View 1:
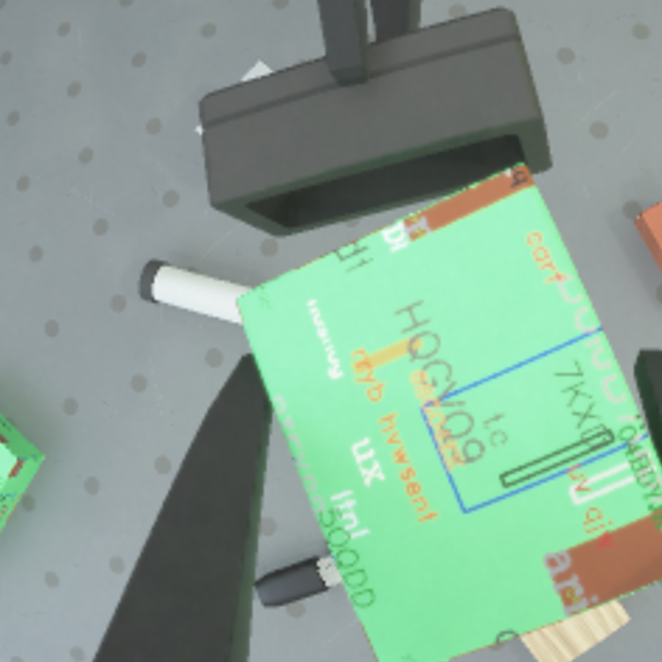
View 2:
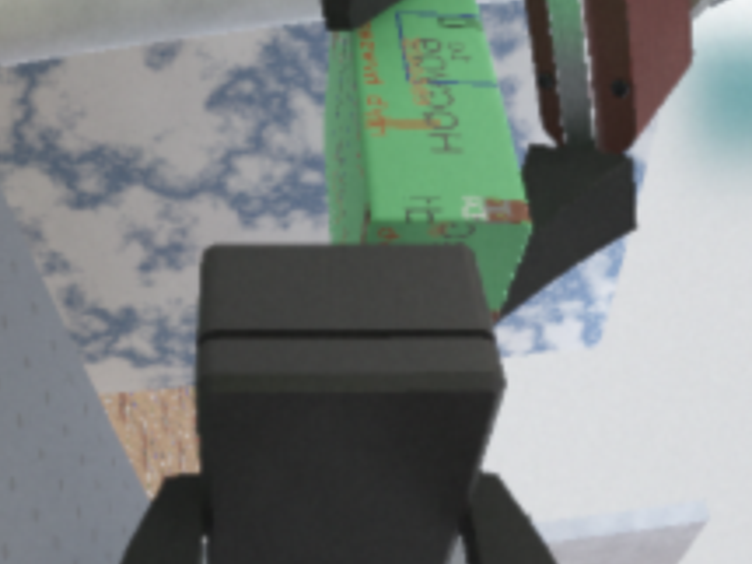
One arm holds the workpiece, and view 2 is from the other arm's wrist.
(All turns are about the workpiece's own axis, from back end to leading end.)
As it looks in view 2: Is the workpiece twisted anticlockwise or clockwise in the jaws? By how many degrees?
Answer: Clockwise, 16°

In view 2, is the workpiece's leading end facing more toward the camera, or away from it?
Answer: Toward

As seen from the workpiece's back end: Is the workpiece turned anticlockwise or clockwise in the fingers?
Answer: Anticlockwise
